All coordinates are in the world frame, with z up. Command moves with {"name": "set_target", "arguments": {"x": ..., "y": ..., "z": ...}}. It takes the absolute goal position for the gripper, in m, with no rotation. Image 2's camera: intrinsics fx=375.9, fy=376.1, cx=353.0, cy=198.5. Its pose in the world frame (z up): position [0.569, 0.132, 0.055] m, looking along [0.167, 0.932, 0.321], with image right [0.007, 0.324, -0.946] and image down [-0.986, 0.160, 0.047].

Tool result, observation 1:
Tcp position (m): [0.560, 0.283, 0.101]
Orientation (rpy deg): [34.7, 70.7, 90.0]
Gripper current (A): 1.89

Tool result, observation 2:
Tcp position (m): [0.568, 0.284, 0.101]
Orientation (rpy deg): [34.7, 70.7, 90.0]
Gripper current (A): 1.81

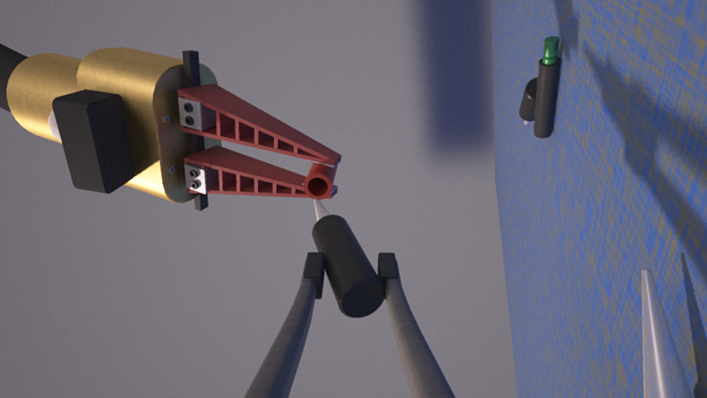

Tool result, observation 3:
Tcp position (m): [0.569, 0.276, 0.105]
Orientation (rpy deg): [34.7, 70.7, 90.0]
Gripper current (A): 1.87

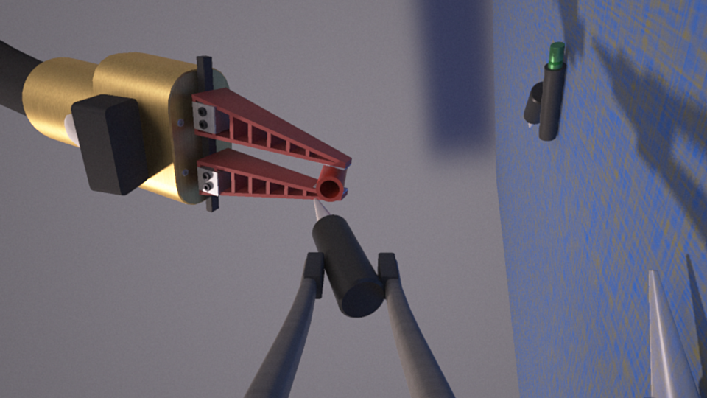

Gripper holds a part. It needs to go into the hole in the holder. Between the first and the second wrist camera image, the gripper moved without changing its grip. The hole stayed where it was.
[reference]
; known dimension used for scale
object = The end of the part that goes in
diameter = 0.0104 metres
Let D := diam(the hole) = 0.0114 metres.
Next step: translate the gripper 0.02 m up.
{"name": "set_target", "arguments": {"x": 0.569, "y": 0.276, "z": 0.125}}
